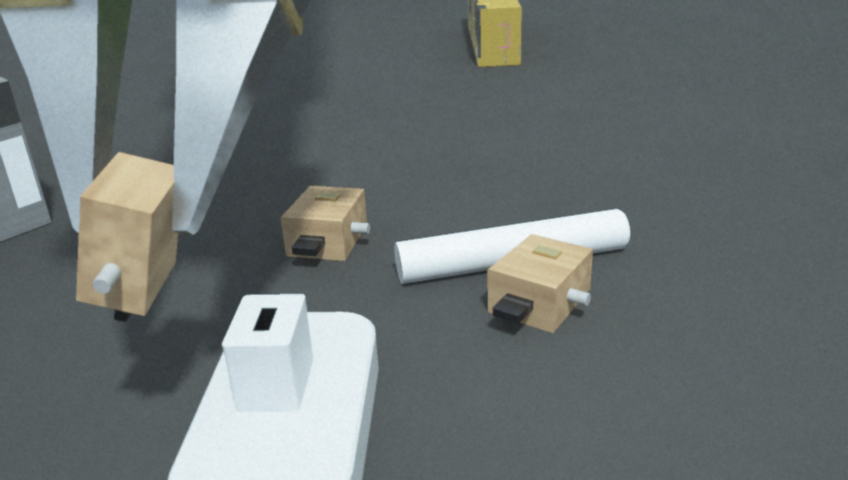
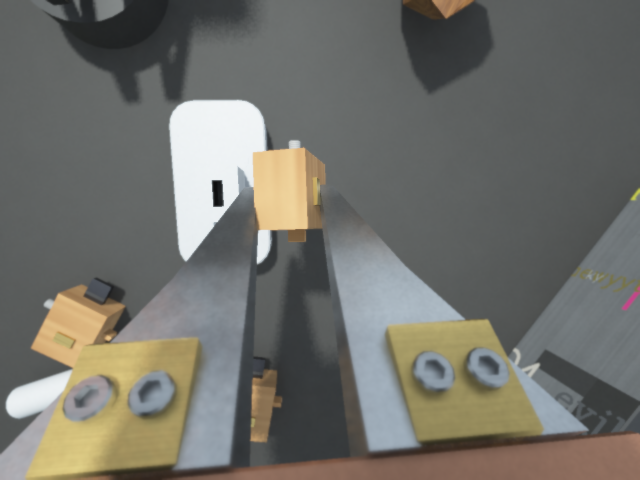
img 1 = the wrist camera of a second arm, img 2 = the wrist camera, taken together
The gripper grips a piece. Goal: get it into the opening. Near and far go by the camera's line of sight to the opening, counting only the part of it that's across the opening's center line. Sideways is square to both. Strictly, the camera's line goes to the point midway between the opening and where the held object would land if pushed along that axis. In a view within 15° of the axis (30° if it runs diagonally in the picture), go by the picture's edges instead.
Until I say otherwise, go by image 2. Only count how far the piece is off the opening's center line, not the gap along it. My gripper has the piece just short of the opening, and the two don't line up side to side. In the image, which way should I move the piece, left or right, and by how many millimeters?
Left, 32 mm

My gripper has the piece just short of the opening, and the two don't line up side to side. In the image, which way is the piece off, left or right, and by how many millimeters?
Right, 32 mm

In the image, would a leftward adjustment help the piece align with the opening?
Yes

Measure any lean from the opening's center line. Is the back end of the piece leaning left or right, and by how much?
Left, 17°

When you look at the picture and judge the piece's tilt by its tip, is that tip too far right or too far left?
The tip is too far right.

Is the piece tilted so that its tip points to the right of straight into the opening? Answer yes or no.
yes

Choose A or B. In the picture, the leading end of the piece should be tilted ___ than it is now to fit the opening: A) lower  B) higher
B

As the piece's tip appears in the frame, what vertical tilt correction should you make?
Tip tilted up

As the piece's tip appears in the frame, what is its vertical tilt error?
Tip tilted down

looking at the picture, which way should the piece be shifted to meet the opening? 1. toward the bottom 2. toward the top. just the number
2

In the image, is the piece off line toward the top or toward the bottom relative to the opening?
Toward the bottom

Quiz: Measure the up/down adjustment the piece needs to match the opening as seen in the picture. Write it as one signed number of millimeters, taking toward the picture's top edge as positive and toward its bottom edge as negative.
+2 mm
